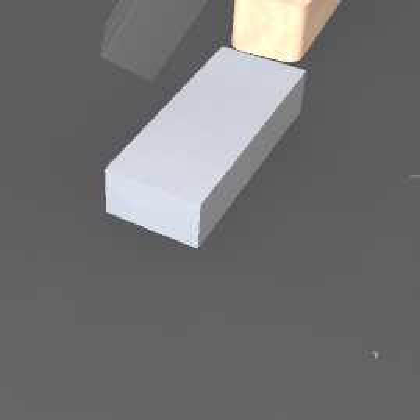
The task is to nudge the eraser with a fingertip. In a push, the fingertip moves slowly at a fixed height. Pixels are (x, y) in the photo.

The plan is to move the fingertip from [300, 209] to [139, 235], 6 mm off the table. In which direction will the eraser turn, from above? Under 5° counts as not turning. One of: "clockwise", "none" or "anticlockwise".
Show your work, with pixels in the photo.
In the photo, it goes mostly left.
The center of mass is at [211, 137].
The push's line passes below the center of mass.
Pushing left, below the center of mass, turns it clockwise.
Answer: clockwise
